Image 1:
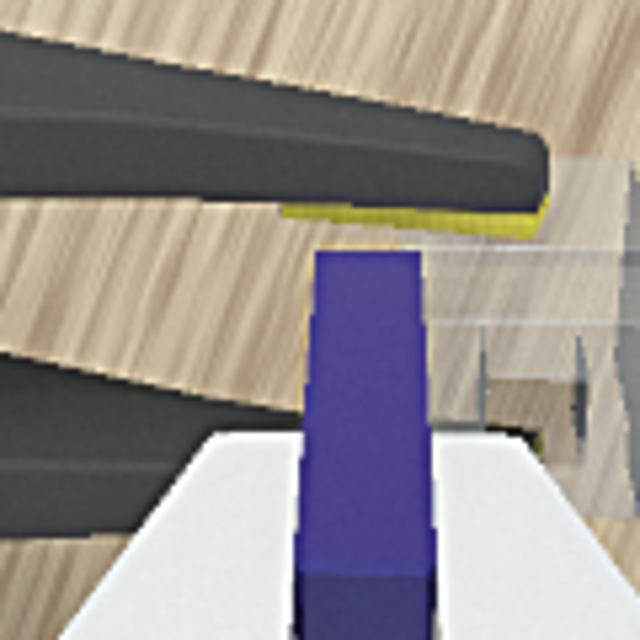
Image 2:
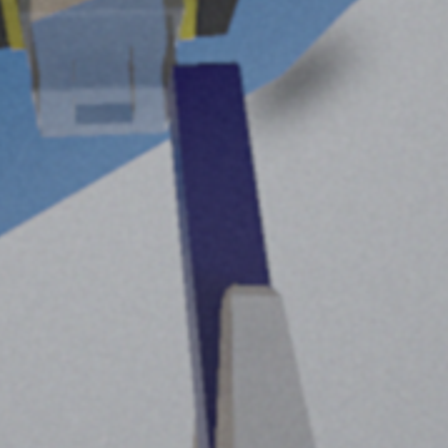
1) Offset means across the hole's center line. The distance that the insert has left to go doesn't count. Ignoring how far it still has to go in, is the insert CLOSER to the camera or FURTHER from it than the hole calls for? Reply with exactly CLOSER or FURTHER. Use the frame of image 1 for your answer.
CLOSER

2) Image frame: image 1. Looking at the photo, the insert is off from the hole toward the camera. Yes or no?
Yes

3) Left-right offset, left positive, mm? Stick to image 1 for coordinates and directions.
12.3 mm

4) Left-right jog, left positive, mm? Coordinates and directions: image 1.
-12.3 mm
